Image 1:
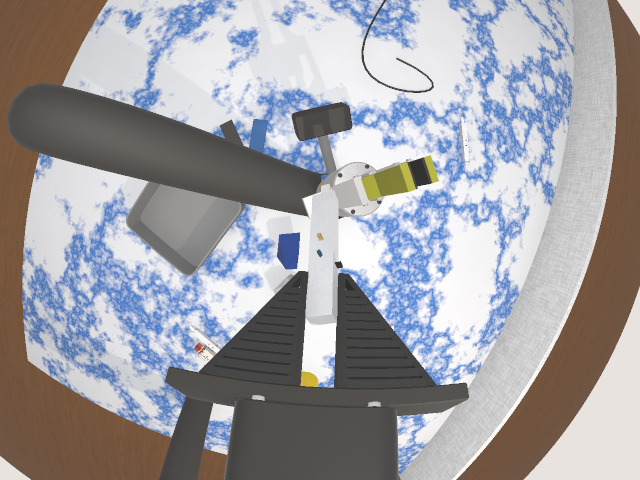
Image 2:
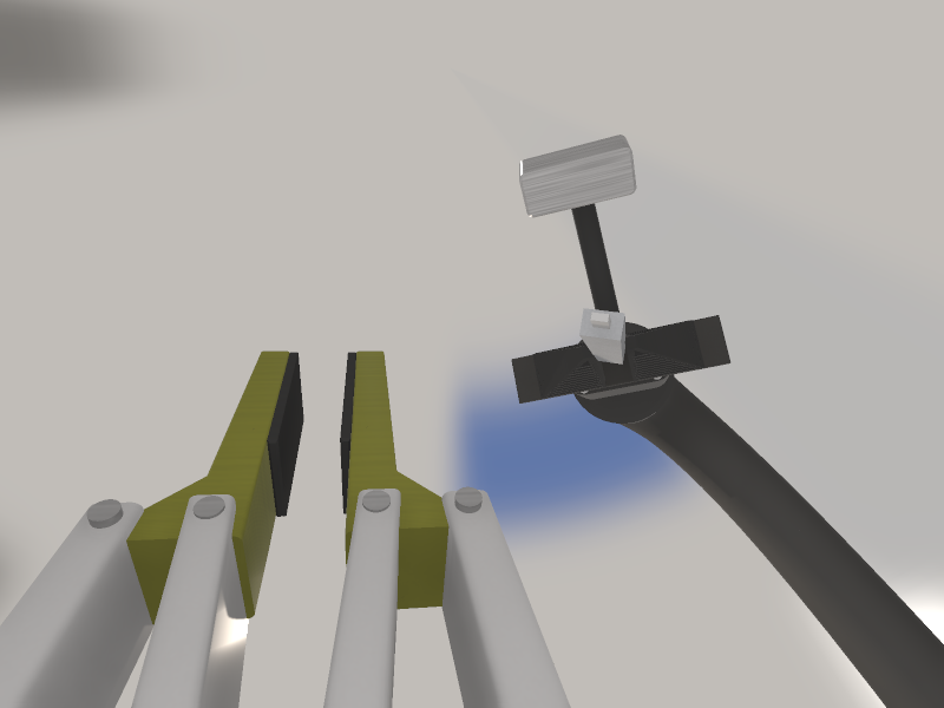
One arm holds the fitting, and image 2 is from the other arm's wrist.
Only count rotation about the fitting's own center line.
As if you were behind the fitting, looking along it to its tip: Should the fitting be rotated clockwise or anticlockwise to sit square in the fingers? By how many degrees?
Clockwise, 20.4 deg
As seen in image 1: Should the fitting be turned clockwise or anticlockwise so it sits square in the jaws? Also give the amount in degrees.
Clockwise, 20.4 deg
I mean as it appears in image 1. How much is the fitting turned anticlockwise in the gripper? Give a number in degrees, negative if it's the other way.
+20.4
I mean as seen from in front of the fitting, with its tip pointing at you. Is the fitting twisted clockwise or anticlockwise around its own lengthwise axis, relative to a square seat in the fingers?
Clockwise
